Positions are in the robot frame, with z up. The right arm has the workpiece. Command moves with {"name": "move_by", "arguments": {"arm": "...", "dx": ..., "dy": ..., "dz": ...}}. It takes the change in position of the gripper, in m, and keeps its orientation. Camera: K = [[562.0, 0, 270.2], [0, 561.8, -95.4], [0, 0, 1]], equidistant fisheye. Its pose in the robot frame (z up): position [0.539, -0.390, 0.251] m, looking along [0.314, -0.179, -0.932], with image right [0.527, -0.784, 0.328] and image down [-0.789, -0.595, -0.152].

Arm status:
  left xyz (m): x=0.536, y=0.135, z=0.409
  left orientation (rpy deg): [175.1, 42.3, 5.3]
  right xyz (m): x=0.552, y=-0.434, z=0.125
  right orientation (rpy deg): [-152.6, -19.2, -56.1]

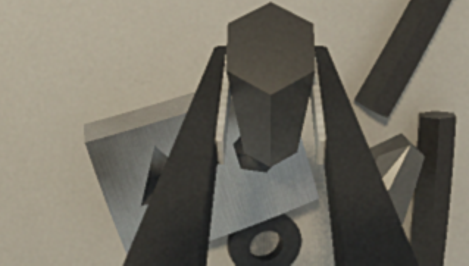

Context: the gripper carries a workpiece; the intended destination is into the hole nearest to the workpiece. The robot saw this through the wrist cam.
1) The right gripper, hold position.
{"name": "move_by", "arguments": {"arm": "right", "dx": 0.000, "dy": 0.000, "dz": 0.000}}
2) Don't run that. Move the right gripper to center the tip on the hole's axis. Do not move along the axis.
{"name": "move_by", "arguments": {"arm": "right", "dx": -0.006, "dy": -0.009, "dz": 0.000}}
